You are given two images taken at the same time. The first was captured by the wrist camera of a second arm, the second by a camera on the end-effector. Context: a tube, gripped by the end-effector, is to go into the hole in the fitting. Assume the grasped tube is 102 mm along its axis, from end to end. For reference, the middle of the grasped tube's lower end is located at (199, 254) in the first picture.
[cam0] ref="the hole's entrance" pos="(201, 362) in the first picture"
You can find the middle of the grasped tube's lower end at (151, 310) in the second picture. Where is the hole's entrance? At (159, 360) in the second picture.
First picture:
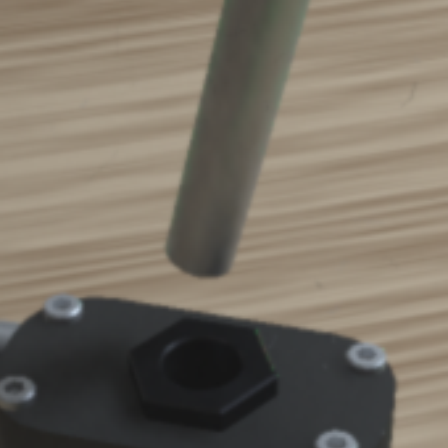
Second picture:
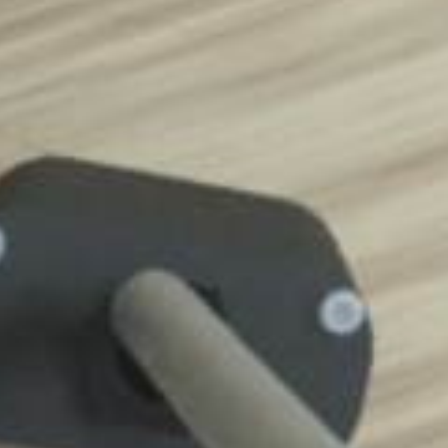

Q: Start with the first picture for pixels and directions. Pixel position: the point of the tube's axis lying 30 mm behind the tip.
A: (252, 53)

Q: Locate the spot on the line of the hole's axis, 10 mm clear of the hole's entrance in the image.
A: (198, 301)

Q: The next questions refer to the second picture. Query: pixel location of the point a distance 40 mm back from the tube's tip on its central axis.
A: (253, 427)

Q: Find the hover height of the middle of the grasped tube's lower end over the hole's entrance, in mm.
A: 11 mm

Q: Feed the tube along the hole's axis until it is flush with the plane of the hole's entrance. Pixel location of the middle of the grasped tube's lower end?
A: (154, 289)

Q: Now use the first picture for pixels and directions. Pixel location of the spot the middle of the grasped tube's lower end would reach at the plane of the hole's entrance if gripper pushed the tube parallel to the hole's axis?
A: (203, 321)

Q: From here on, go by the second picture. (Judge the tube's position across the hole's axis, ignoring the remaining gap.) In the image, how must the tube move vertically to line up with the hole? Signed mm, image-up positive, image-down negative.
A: -9 mm

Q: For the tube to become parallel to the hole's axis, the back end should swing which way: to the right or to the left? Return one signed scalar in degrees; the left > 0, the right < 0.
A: 15

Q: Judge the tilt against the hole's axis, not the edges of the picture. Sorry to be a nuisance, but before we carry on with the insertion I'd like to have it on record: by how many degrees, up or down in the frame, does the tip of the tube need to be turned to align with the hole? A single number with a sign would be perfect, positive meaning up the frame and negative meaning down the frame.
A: -3°

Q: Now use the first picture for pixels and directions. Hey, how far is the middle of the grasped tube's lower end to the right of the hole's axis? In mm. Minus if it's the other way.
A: 0
